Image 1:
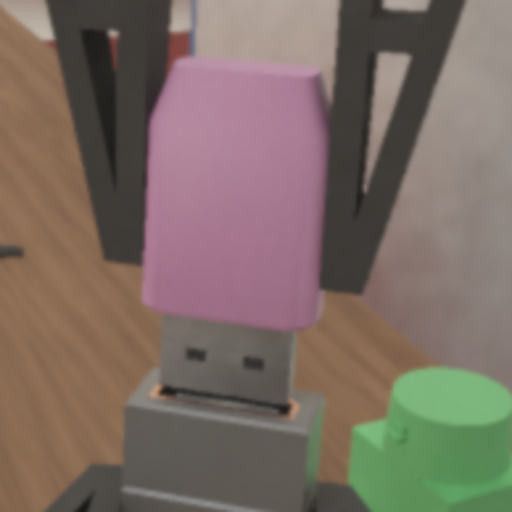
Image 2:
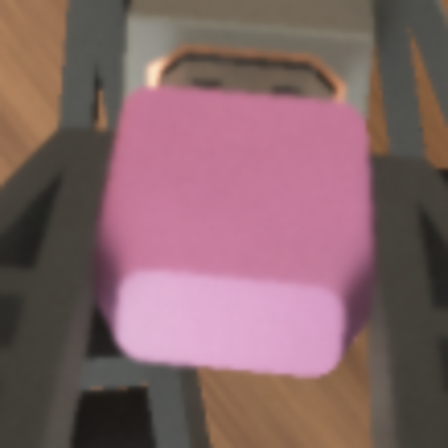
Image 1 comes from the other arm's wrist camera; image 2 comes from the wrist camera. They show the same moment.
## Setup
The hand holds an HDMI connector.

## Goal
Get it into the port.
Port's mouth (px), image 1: [226, 396]
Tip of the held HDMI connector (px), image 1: [226, 388]
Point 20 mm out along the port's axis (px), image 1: [237, 219]
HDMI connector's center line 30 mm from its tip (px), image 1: [244, 114]
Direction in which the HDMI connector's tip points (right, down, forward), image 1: [-0.04, 0.96, 0.29]
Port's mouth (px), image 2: [246, 84]
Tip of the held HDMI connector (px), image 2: [245, 90]
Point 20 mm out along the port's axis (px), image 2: [237, 203]
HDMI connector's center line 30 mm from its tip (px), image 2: [232, 283]
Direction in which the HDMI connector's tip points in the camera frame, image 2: [0.11, -0.27, 0.96]
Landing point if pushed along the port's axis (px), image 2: [246, 84]
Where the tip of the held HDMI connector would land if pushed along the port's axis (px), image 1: [226, 396]
